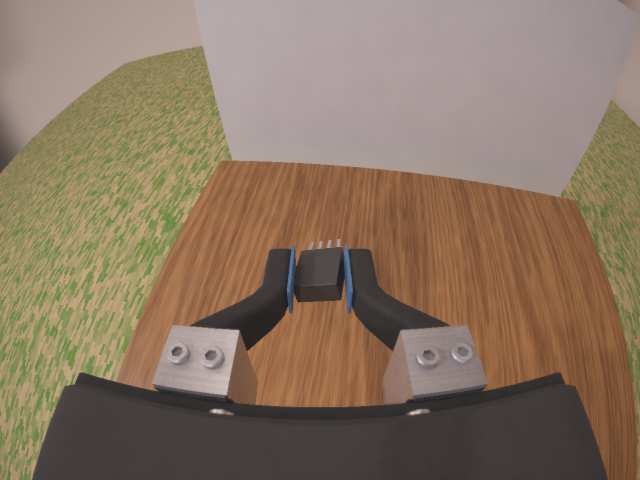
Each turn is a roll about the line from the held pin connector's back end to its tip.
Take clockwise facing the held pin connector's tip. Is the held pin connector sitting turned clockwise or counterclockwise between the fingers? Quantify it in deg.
Clockwise, 14°

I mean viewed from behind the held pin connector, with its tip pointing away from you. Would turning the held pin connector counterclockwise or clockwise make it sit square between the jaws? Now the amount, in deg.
Clockwise, 14°
